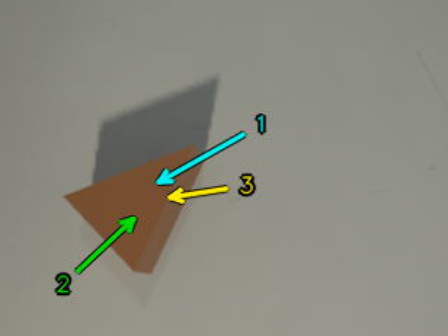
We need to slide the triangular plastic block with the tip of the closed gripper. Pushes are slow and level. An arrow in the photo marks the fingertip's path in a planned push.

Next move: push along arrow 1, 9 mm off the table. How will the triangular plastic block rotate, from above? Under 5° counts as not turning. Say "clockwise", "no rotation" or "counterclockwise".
counterclockwise
